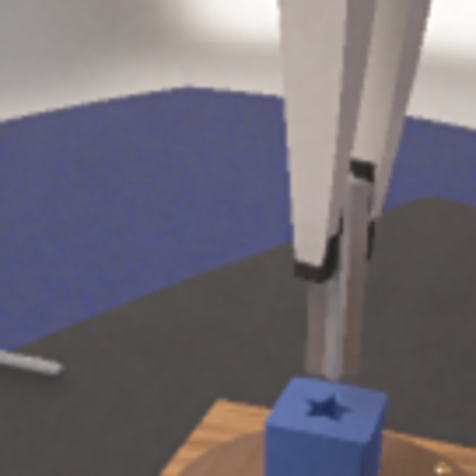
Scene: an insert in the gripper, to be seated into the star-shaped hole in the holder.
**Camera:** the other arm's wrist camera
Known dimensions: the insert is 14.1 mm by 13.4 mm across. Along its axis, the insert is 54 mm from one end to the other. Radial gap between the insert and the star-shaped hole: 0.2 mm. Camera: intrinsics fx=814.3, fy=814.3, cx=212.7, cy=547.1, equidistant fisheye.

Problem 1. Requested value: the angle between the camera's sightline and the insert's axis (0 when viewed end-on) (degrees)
61°
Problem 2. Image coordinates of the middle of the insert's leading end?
x=331, y=370
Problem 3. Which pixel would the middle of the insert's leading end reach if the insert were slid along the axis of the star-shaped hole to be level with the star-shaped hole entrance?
x=328, y=407
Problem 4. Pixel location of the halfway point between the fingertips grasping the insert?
x=333, y=267
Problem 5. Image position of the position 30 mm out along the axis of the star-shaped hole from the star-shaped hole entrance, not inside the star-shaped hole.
x=335, y=308
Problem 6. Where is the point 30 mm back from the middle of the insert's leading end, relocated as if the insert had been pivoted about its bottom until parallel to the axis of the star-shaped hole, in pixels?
x=337, y=266
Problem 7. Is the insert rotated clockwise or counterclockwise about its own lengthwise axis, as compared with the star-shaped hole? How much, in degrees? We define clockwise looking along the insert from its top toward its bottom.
Can't tell exactly from this view: somewhere between 29° clockwise and 3° counterclockwise. A closer look or another angle would help.
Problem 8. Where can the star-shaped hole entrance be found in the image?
x=328, y=407
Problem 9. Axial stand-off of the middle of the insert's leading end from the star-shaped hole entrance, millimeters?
11.7 mm
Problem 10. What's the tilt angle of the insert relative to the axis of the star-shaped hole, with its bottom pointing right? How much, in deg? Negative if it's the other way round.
0
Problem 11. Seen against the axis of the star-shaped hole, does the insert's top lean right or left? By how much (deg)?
0°
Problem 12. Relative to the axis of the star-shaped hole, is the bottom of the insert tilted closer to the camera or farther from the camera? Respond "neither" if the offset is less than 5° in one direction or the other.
neither
